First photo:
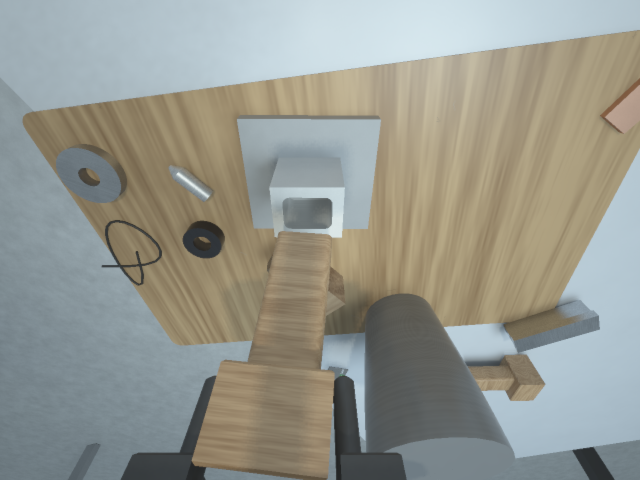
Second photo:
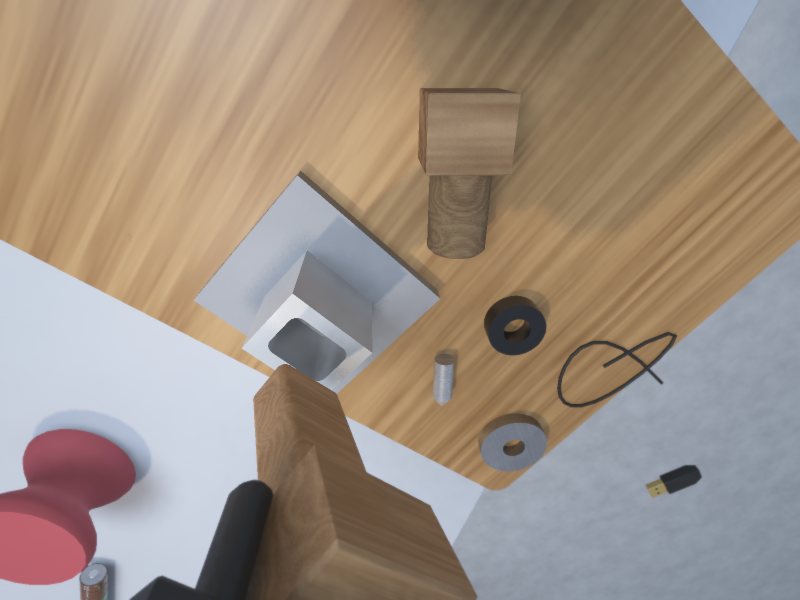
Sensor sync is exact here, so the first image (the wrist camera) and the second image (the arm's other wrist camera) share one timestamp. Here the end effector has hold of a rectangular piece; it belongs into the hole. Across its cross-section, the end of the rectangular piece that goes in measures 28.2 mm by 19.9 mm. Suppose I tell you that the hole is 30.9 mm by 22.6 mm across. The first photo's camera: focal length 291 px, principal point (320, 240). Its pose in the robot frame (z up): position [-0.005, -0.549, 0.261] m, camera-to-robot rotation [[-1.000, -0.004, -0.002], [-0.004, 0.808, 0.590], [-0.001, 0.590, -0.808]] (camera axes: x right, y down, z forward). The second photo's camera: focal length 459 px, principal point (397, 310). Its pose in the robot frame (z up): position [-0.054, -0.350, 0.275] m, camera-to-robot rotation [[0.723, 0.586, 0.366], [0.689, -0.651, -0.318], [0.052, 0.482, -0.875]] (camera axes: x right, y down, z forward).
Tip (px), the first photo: (305, 244)
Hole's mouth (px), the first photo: (307, 213)
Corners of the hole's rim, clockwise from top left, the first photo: (281, 197), (332, 197), (331, 228), (284, 228)
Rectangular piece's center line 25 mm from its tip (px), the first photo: (298, 285)
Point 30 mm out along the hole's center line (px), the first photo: (305, 242)
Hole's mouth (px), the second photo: (307, 350)
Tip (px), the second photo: (296, 398)
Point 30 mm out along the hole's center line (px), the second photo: (298, 393)
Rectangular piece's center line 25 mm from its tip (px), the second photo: (305, 436)
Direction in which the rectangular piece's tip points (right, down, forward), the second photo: [-0.31, -0.34, 0.89]
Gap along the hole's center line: 32.4 mm
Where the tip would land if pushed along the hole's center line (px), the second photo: (307, 351)
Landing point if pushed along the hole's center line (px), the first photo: (307, 213)
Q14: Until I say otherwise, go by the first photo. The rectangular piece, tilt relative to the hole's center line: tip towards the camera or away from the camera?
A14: Towards
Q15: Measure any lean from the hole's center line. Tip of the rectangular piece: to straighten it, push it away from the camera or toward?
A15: Away
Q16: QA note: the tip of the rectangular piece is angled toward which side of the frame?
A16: Right
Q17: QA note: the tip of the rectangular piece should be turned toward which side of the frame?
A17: Left
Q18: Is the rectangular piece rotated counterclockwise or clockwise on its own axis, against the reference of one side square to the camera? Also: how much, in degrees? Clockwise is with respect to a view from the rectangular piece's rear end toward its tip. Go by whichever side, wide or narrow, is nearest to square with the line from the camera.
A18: Counterclockwise, 9 degrees
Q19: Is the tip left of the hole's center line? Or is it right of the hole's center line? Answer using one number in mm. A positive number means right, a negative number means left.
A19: -0.1
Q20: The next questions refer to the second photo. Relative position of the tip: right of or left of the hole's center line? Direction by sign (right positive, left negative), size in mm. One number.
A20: -0.2
